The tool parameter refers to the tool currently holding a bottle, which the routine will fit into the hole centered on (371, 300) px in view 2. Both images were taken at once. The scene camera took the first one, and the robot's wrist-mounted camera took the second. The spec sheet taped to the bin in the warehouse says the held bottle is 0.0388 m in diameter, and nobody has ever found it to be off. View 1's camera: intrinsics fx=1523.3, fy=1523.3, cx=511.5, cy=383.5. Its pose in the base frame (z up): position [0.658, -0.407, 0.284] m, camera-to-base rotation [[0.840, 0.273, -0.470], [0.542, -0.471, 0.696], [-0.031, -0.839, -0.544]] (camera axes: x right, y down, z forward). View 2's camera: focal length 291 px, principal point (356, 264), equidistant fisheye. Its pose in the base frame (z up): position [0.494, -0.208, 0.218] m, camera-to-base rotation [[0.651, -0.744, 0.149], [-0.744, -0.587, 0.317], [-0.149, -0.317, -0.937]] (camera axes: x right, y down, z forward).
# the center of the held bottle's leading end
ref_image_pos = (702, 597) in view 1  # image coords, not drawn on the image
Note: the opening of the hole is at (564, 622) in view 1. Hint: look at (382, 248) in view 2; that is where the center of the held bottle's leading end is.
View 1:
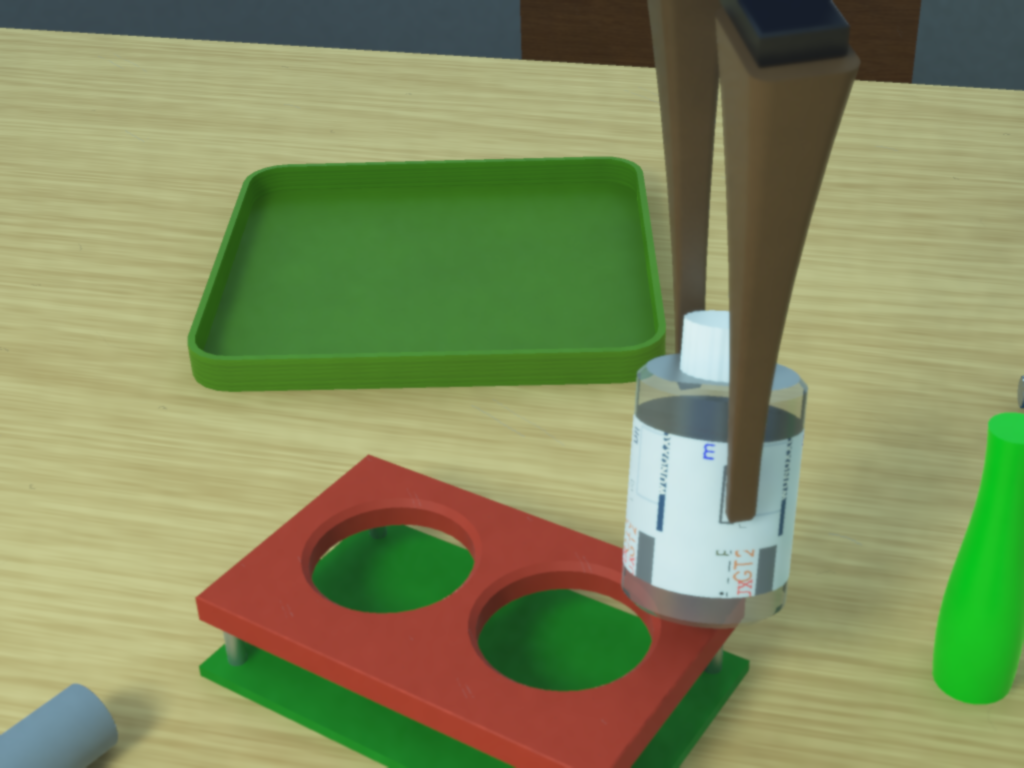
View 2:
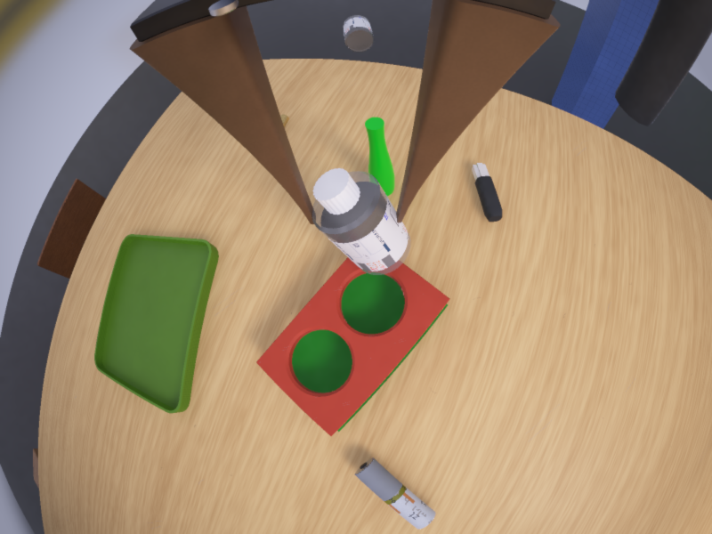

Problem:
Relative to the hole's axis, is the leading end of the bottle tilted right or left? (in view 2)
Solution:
right
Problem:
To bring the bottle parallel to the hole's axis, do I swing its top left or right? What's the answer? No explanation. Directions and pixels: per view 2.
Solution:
right
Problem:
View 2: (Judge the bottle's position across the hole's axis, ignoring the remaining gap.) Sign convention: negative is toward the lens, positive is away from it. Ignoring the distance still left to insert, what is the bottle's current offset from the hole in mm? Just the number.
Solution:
28.8
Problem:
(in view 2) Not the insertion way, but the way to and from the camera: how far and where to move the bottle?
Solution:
28.8 mm closer to the camera
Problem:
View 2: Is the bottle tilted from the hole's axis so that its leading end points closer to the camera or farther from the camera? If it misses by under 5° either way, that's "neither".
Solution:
closer
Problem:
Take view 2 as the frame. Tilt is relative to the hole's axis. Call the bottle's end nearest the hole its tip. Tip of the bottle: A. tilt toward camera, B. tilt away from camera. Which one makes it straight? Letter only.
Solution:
B
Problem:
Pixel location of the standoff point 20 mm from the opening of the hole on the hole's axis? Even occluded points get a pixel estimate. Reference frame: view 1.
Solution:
(563, 558)
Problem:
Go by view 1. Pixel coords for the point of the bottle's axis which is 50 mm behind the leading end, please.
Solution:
(720, 394)
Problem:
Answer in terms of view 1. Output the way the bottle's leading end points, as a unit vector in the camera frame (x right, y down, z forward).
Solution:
[-0.05, 0.96, 0.26]
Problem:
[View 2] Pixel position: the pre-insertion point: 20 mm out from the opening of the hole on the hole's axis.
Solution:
(368, 294)
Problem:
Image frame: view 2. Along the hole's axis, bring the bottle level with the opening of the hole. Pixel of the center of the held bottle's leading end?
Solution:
(383, 254)
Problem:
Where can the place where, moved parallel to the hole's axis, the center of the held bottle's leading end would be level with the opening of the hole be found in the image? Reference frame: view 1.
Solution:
(700, 631)
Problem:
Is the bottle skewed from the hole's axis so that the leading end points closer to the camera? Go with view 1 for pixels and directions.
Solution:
yes
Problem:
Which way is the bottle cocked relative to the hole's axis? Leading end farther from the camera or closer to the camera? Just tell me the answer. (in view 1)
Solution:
closer
